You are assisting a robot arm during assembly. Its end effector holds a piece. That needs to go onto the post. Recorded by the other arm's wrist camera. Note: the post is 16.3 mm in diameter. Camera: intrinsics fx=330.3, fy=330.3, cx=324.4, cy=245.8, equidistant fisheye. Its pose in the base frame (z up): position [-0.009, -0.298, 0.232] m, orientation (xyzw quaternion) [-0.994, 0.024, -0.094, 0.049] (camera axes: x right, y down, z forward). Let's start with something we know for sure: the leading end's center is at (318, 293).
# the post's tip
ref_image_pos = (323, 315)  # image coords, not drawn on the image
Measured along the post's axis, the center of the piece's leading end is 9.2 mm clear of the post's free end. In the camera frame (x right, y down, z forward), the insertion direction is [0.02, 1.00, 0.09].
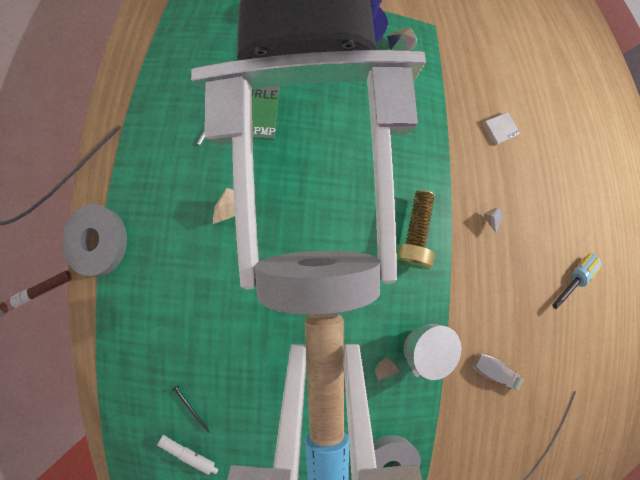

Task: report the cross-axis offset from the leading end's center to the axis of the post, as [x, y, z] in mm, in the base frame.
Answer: [1.6, -0.4, 2.3]
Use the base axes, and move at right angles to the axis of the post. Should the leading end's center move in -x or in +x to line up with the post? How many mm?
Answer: +x, 1.6 mm
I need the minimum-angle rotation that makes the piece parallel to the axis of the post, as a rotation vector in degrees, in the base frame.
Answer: [-4, 0, -1]
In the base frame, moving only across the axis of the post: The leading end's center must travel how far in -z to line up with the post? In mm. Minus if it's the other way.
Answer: -2.3
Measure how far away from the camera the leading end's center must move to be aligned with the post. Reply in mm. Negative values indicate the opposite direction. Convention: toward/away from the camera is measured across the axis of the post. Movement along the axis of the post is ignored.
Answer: -2.0
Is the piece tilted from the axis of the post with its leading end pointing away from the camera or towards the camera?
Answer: away
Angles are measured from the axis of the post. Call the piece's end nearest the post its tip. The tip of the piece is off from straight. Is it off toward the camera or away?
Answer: away
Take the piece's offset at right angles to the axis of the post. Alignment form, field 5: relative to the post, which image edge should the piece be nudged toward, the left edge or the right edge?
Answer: Right edge
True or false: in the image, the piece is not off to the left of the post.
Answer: False
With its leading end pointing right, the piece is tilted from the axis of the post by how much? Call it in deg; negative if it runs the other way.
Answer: 1
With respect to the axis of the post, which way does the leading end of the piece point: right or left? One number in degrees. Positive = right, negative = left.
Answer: 1
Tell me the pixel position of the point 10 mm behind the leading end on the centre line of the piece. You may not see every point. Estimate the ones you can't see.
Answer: (317, 269)
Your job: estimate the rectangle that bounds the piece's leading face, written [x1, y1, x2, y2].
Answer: [257, 277, 379, 314]
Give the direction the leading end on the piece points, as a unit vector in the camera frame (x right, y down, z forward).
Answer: [0.04, 0.99, 0.16]
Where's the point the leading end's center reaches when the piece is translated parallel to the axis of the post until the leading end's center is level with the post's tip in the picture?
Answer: (319, 313)
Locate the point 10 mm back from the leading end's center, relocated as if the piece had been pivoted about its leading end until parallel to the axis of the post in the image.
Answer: (318, 269)
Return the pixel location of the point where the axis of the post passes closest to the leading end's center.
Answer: (323, 293)
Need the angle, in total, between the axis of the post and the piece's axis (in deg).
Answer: 4°
